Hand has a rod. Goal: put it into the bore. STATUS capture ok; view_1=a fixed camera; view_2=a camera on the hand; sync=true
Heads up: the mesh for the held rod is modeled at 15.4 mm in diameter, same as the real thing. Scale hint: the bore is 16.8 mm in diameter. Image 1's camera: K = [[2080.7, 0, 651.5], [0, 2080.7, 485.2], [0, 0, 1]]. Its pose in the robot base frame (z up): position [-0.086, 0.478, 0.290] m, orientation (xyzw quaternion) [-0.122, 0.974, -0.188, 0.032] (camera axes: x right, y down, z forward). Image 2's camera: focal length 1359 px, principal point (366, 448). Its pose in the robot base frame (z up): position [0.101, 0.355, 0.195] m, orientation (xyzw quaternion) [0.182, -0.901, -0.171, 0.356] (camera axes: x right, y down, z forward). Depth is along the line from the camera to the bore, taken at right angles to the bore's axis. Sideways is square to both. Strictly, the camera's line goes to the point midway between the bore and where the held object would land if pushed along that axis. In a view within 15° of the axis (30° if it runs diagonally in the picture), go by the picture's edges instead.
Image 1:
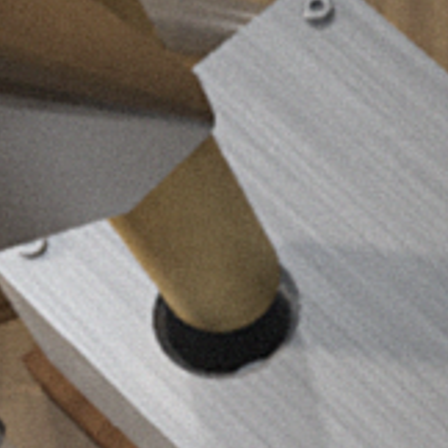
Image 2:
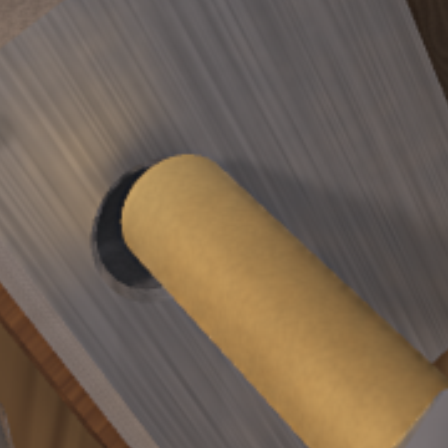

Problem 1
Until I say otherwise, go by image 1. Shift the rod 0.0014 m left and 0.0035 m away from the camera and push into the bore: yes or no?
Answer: No. That move goes the wrong way. Tilt the rod's back end 3 degrees right and 8 degrees away from the camera, pivoting on its leading end. Shift the rod 0.0014 m left and 0.0035 m towards the camera. Then push it straight in.
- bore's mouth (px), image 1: (226, 312)
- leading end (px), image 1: (221, 274)
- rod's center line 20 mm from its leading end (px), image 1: (186, 220)
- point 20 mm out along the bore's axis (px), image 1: (192, 237)
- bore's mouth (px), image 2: (160, 231)
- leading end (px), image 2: (177, 211)
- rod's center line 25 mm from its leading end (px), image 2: (276, 311)
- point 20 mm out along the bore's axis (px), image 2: (241, 286)
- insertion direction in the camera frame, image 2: [-0.58, -0.44, 0.69]
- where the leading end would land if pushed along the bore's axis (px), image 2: (165, 203)
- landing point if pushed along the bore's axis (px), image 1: (226, 286)
